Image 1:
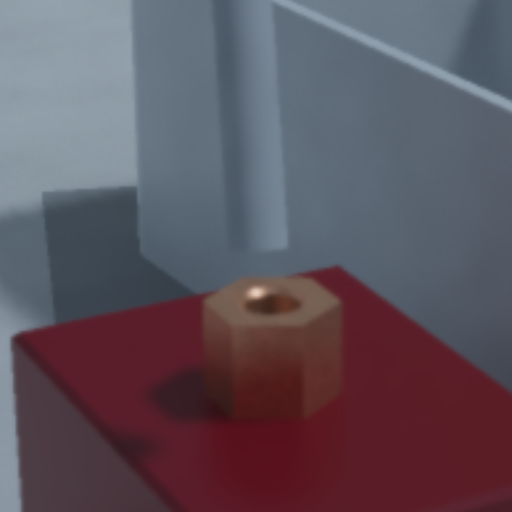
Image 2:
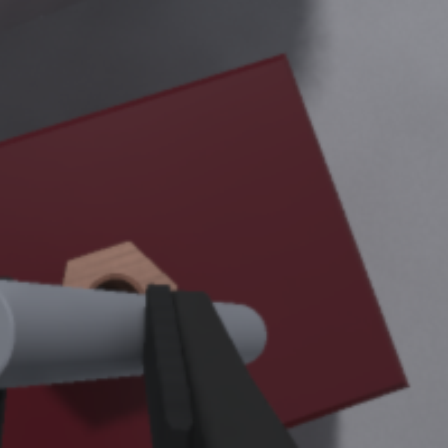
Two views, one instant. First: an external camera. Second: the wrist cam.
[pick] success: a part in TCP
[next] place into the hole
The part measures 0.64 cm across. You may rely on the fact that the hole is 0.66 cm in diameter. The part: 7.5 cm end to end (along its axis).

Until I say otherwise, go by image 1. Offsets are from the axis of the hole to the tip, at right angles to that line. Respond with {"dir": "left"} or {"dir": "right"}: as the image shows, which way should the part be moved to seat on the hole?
{"dir": "right"}
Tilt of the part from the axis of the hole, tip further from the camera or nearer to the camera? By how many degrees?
nearer, 20 deg
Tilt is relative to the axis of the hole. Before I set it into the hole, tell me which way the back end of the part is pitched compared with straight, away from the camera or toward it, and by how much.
Away from the camera by 20°
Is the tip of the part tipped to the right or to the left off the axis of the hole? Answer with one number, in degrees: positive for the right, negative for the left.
3
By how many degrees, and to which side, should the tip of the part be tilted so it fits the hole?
3° to the left
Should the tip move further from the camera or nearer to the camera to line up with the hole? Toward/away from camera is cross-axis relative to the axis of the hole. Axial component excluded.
further
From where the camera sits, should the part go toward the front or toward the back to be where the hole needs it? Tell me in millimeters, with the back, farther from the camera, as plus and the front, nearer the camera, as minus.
+13 mm
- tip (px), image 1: [258, 249]
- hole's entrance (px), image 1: [272, 300]
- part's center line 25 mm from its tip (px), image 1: [243, 18]
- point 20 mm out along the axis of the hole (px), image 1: [269, 137]
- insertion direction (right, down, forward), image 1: [-0.04, 0.94, 0.34]
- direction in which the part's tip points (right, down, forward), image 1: [0.06, 1.00, 0.00]
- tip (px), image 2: [237, 334]
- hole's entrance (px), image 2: [116, 306]
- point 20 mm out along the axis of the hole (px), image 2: [126, 302]
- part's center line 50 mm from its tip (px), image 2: [97, 333]
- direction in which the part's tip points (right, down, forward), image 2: [0.33, 0.29, 0.90]
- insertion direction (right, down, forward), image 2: [-0.02, 0.31, 0.95]
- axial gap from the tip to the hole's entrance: 12 mm
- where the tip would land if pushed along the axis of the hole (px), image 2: [223, 334]
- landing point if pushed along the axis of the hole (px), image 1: [259, 350]
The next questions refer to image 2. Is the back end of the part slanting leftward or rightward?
It slants leftward.
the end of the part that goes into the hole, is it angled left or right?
right
